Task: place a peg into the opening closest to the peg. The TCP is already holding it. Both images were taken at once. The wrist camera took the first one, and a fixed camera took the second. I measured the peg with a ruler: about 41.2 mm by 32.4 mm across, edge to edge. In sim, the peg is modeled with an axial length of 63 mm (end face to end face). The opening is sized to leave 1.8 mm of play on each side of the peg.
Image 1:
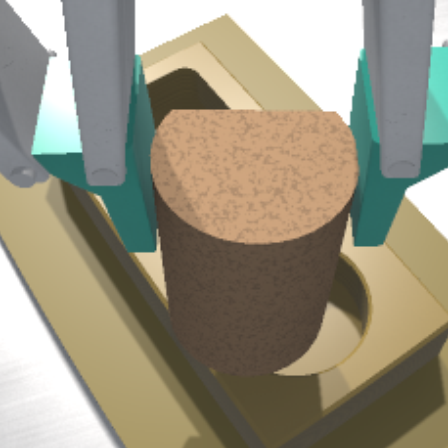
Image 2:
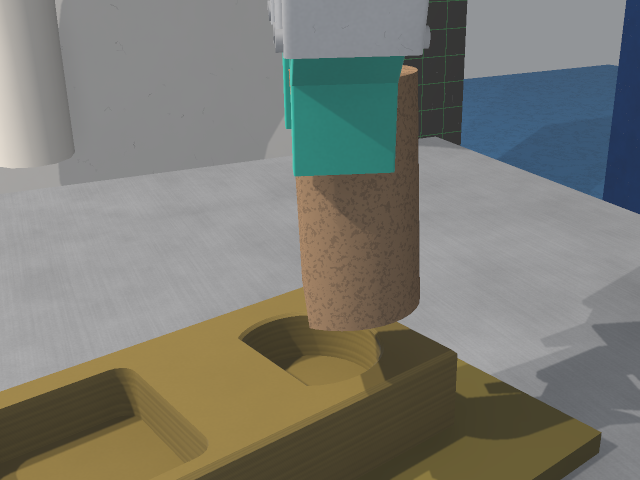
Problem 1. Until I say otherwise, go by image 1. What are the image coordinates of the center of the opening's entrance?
(294,304)
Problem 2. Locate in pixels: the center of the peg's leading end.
(246,304)
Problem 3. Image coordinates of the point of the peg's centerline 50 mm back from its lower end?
(253,194)
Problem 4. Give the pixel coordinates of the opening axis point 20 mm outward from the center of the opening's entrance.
(297,272)
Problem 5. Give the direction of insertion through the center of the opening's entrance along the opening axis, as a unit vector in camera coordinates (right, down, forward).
[0.01, 0.56, 0.83]
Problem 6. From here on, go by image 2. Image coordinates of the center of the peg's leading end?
(346,299)
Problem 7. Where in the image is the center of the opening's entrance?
(308,345)
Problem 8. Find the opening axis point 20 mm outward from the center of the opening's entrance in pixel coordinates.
(306,286)
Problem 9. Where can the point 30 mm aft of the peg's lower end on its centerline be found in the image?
(342,197)
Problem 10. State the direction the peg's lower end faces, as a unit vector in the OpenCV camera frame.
[0.05, 0.94, 0.32]
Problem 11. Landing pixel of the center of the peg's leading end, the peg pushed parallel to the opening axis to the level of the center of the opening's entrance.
(347,366)
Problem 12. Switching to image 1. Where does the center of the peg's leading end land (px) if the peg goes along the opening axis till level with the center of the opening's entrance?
(247,337)
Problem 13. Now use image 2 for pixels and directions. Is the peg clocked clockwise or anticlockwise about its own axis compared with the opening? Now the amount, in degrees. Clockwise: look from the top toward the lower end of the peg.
Clockwise, 33°
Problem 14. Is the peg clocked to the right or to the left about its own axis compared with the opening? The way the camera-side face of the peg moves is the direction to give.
Left
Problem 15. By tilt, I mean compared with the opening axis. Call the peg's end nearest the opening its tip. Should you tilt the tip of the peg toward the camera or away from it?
away
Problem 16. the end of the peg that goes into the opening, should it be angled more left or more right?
left
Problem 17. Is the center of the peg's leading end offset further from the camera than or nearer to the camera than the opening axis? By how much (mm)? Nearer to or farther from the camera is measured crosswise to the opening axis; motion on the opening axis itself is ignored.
Nearer, 13 mm
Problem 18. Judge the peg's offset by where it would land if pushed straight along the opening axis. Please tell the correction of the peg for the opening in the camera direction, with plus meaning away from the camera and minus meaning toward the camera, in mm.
+13 mm
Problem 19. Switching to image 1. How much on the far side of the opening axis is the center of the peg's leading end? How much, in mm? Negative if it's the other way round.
-11
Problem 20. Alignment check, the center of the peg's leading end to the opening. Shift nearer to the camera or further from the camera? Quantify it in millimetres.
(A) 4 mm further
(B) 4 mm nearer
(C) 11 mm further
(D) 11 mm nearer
C
